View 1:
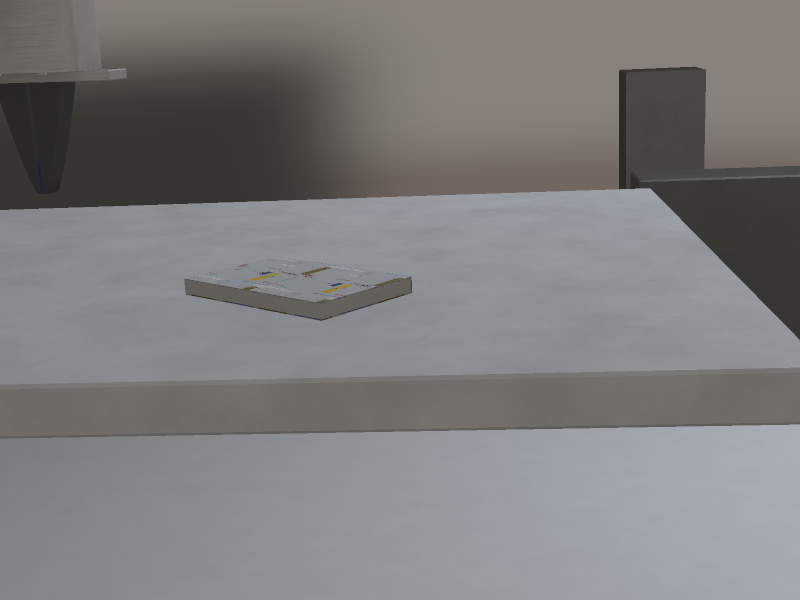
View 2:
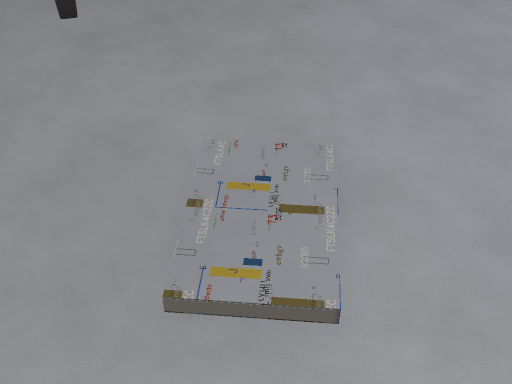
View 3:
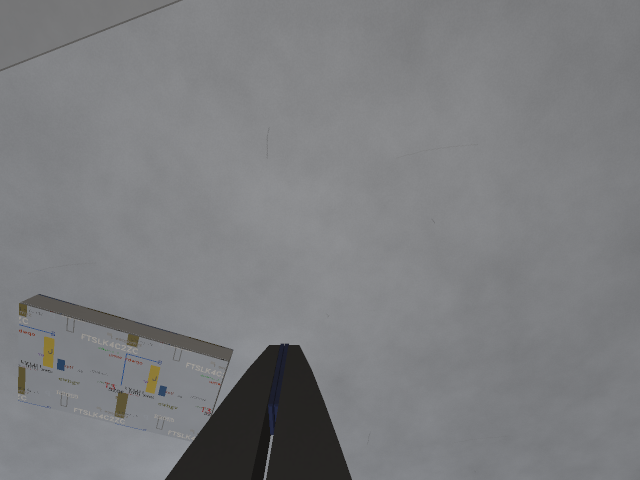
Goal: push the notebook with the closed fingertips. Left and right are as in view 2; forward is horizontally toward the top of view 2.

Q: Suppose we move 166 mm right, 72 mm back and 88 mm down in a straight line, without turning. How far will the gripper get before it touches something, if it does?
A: About 159 mm
